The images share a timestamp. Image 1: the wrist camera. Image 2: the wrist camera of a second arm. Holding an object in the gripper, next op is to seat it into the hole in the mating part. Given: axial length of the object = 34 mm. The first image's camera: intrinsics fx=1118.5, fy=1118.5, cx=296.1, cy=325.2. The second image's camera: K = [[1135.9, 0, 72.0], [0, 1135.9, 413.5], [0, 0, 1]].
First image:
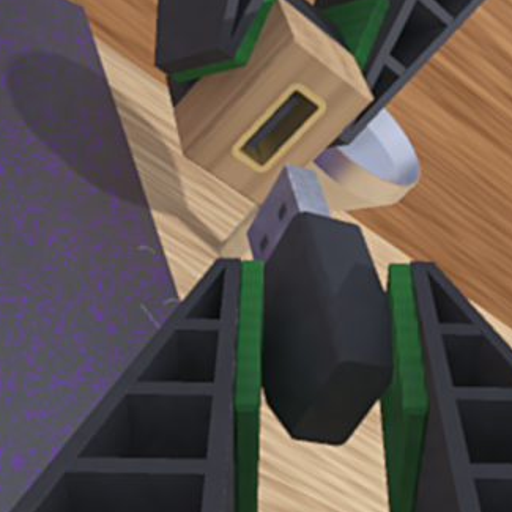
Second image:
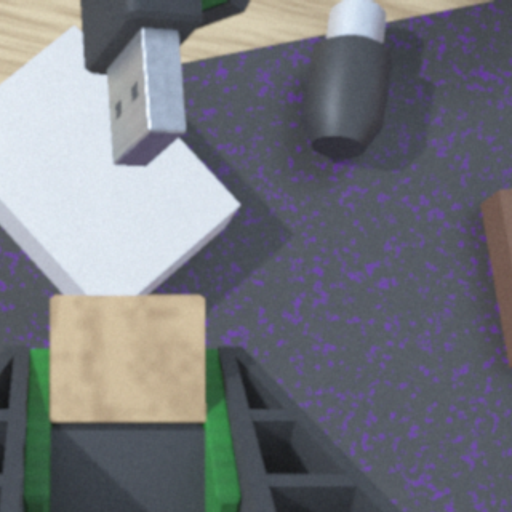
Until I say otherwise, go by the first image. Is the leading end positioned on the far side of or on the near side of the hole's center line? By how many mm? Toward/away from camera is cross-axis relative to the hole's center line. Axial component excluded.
1.8 mm to the near side
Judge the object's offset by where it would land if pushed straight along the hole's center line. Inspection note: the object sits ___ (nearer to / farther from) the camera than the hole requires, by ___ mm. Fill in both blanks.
Nearer to, 1.8 mm
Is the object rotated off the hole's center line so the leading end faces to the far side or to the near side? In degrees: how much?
4° to the near side
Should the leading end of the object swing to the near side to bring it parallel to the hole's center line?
No
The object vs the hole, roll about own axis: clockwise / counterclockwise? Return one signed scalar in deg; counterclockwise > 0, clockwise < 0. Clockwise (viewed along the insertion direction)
18
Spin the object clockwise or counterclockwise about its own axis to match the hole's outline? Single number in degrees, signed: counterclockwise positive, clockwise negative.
-18
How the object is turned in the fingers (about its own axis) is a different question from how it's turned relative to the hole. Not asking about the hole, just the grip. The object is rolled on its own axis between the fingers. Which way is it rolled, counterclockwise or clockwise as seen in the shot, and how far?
Clockwise, 25°
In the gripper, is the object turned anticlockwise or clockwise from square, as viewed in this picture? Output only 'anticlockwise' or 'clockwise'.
clockwise
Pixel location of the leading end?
(280, 202)
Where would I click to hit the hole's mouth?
(278, 128)
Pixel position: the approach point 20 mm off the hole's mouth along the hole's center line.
(307, 210)
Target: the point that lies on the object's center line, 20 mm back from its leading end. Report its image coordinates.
(313, 312)
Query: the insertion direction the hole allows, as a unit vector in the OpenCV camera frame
[-0.20, -0.65, 0.73]
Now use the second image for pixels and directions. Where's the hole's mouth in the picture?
(122, 311)
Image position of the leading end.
(148, 150)
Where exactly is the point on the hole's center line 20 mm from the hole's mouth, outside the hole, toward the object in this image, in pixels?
(122, 135)
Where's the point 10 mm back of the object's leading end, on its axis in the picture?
(142, 66)
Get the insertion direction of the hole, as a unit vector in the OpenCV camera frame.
[0.00, 1.00, -0.05]
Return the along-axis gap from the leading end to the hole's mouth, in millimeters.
18.8
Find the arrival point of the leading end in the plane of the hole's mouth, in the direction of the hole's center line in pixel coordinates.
(148, 313)
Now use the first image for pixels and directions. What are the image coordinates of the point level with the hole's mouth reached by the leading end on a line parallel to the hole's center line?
(255, 125)
